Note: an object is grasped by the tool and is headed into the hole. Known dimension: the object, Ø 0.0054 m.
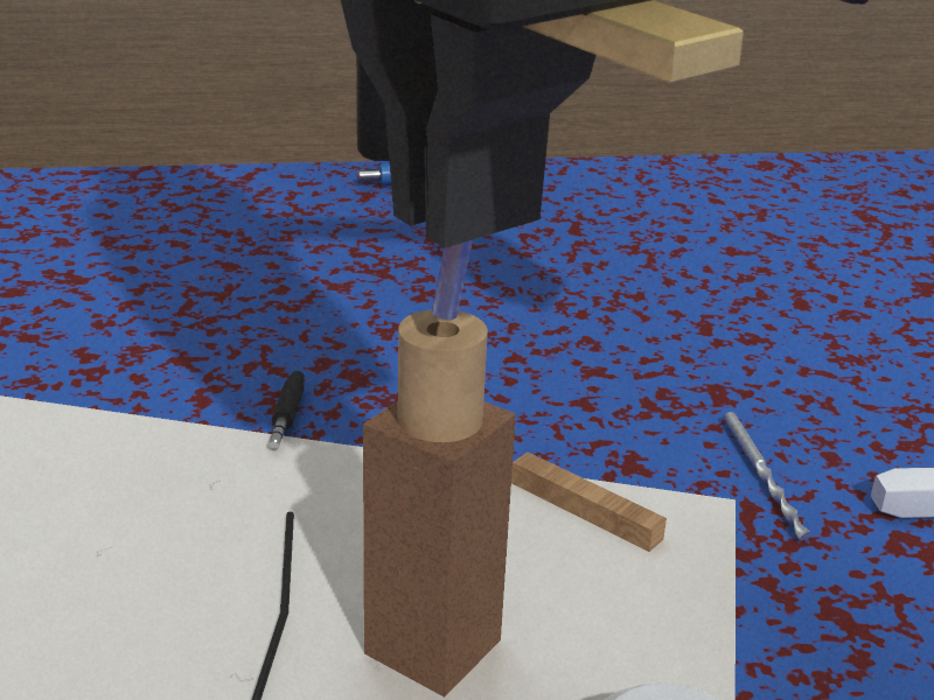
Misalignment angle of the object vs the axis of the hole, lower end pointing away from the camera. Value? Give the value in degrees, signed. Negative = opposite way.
-3

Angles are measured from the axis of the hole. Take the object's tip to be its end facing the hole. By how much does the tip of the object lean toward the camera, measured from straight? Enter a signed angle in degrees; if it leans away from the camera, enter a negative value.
3°

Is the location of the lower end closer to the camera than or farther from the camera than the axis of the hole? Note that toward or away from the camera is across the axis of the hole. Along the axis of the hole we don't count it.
Closer

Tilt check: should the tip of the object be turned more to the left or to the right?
right
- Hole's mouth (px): (443, 329)
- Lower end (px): (443, 316)
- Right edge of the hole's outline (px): (459, 329)
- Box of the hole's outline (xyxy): [426, 321, 459, 337]
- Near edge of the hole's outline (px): (442, 337)
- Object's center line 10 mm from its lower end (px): (452, 272)
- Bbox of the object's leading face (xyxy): [434, 312, 453, 321]
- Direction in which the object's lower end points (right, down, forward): [-0.19, 0.88, 0.43]
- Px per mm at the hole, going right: 4.7
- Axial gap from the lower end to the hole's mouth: 6.9 mm
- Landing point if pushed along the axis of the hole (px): (442, 346)
